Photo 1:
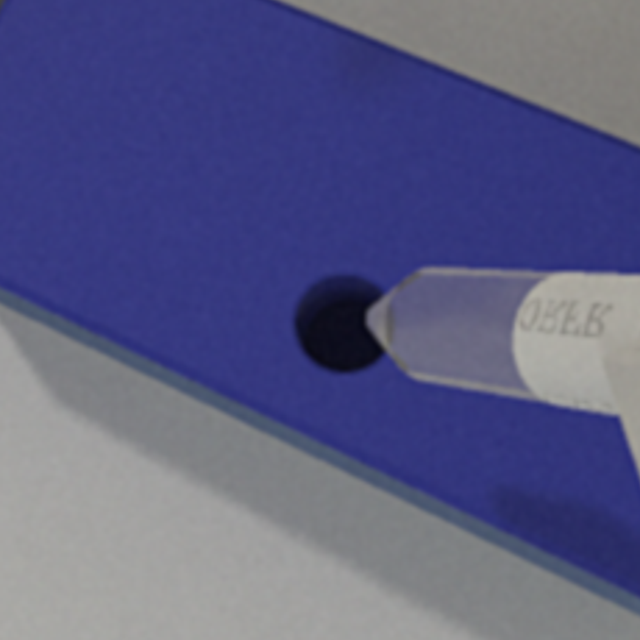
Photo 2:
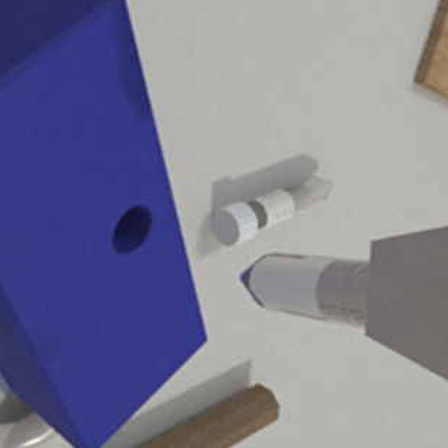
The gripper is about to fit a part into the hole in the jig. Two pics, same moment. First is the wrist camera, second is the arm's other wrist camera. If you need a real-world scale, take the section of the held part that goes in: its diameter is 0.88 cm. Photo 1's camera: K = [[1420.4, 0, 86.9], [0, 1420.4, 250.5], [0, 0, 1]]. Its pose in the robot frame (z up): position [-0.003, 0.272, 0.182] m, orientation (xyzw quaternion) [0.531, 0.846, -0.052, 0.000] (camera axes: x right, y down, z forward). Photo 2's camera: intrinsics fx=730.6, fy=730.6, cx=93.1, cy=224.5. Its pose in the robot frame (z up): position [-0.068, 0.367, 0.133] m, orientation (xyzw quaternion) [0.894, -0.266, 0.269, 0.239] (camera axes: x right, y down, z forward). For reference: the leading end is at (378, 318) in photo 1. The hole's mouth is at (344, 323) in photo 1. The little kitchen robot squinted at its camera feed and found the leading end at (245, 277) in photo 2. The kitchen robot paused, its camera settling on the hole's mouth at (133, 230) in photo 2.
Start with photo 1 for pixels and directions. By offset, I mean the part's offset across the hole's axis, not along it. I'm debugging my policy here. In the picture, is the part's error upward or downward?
Downward

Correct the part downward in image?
No

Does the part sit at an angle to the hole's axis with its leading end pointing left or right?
left

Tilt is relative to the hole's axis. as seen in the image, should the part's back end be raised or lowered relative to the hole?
it should be raised.

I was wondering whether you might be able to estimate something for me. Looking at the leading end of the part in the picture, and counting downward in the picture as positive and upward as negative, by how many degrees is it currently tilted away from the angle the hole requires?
-9°

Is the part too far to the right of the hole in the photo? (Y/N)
Y

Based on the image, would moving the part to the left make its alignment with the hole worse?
No
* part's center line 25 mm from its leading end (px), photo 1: (585, 340)
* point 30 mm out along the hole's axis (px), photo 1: (336, 283)
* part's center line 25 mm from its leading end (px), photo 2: (352, 293)
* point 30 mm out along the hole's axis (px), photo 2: (263, 306)
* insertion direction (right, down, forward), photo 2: [-0.66, -0.40, 0.64]
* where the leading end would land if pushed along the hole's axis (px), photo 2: (132, 213)
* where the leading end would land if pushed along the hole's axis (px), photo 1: (377, 347)

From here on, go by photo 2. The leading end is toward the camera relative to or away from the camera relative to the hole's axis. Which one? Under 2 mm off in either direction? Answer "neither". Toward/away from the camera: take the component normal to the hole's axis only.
toward
